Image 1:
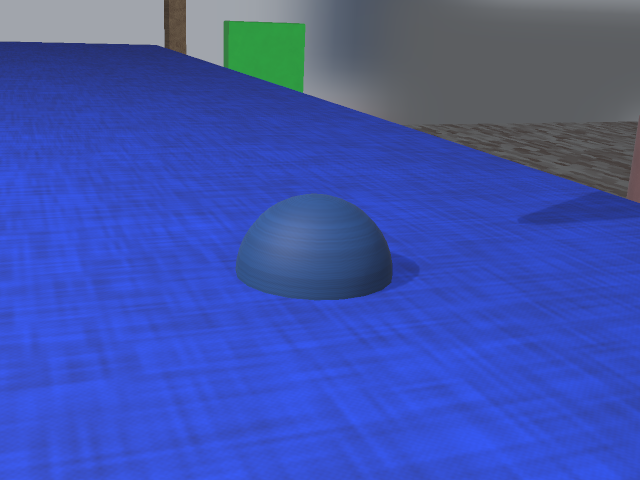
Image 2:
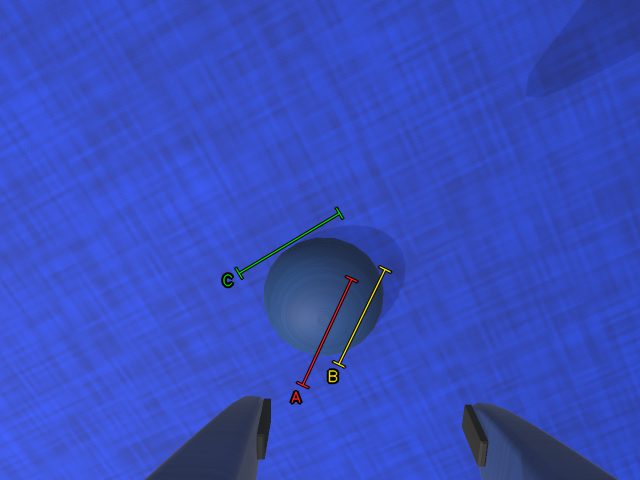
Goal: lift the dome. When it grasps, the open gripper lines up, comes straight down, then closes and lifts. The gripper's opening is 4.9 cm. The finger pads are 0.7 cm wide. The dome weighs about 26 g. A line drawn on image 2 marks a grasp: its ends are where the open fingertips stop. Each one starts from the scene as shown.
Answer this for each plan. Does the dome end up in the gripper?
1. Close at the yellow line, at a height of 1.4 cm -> No.
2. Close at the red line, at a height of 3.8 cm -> No.
